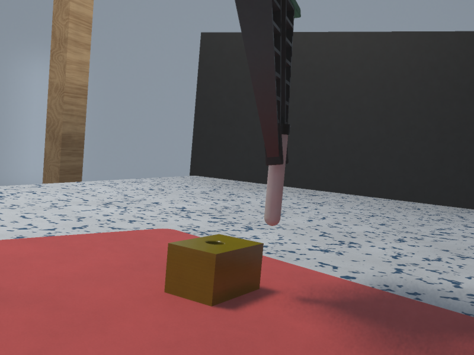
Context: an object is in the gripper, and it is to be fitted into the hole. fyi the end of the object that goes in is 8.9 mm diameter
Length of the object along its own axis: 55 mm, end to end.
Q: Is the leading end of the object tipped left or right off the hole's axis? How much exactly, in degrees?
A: 0°
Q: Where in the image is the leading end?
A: (271, 225)
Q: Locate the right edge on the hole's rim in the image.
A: (224, 243)
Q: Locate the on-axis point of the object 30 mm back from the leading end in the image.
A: (276, 170)
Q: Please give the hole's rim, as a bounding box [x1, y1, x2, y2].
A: [205, 240, 224, 244]
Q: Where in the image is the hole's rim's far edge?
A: (215, 240)
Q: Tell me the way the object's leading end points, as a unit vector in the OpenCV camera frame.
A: [-0.08, 0.99, 0.07]
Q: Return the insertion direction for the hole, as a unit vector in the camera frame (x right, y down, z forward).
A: [-0.09, 0.99, 0.07]
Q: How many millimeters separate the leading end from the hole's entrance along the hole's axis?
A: 11.9 mm
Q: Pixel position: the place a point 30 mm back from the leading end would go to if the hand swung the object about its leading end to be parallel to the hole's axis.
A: (276, 170)
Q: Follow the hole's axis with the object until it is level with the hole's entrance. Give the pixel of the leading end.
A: (269, 247)
